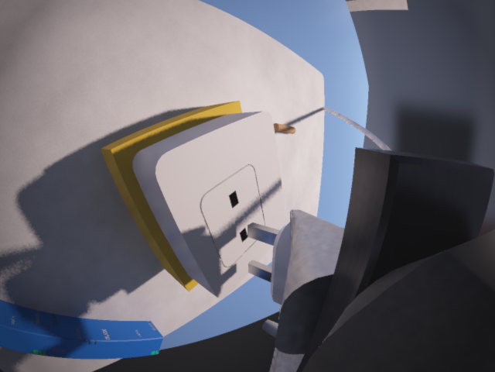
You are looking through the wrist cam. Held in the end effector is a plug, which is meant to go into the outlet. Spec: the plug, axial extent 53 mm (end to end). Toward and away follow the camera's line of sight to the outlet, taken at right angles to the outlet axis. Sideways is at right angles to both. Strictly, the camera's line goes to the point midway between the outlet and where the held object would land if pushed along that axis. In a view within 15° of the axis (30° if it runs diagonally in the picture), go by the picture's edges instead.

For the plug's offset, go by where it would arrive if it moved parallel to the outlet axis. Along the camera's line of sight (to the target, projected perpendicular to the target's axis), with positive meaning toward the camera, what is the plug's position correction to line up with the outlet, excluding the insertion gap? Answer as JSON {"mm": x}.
{"mm": 10.9}

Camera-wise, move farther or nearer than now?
Nearer

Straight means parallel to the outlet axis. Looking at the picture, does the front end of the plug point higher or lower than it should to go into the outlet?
lower

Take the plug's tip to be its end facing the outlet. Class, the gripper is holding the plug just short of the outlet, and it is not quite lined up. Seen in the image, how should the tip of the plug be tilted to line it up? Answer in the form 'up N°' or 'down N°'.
up 2.8°

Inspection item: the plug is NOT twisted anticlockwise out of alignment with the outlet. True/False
True

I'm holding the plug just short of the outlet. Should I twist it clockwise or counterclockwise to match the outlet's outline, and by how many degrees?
Counterclockwise, 17.3 degrees.

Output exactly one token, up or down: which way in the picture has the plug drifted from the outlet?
down

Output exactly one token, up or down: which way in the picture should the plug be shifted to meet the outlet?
up

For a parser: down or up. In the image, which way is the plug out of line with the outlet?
down
